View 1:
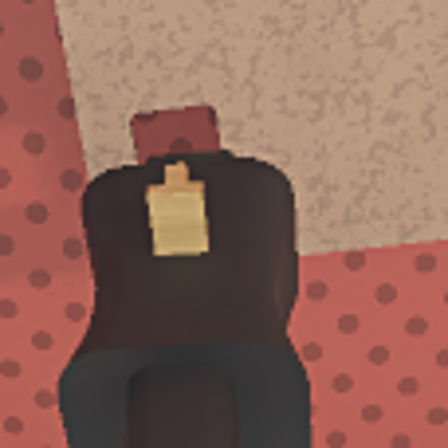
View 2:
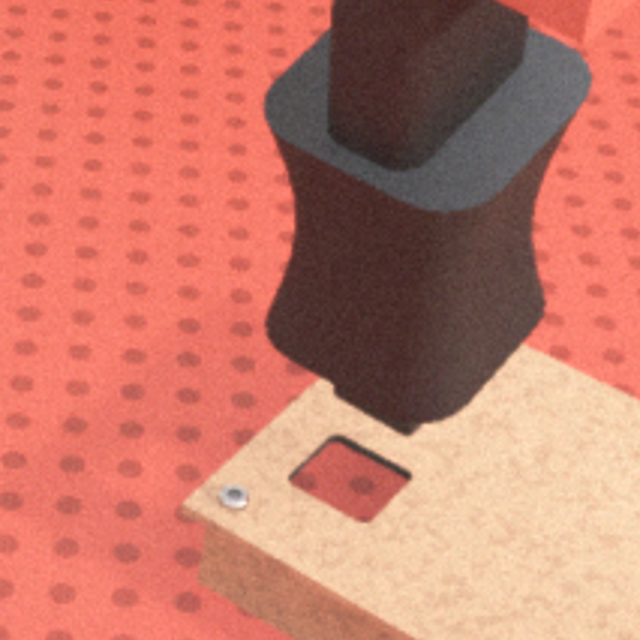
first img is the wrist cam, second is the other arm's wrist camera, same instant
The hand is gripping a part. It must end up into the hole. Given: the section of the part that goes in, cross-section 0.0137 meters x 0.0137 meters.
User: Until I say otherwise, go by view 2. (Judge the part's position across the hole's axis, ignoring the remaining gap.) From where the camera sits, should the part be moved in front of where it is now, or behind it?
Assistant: behind
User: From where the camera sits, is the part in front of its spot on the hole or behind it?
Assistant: in front
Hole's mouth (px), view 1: x=178, y=151
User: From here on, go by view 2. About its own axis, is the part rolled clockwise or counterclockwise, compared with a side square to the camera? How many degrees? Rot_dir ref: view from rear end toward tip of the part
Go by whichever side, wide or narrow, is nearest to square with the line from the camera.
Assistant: Clockwise, 30.9 degrees
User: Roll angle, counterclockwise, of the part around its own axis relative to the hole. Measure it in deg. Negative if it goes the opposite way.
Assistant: -2.8
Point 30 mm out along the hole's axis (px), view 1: x=167, y=216
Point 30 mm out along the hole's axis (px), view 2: x=388, y=321
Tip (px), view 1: x=194, y=188
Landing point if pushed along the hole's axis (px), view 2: x=371, y=487
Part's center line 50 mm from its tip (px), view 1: x=189, y=410
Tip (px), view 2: x=397, y=387
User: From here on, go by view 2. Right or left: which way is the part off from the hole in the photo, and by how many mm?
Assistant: Right, 3.4 mm
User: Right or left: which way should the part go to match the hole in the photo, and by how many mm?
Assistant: Left, 3.4 mm
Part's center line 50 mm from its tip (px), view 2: x=423, y=122
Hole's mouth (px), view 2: x=350, y=477
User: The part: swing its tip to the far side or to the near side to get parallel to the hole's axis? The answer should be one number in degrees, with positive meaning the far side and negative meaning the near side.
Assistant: -12.9
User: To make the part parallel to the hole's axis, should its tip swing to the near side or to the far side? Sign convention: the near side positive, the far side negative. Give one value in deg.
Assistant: 12.9
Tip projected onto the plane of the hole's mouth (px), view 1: x=198, y=147
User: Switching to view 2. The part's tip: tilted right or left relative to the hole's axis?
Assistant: Right
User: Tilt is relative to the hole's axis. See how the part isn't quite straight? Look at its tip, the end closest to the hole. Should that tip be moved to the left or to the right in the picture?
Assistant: Left
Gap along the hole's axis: 19.8 mm
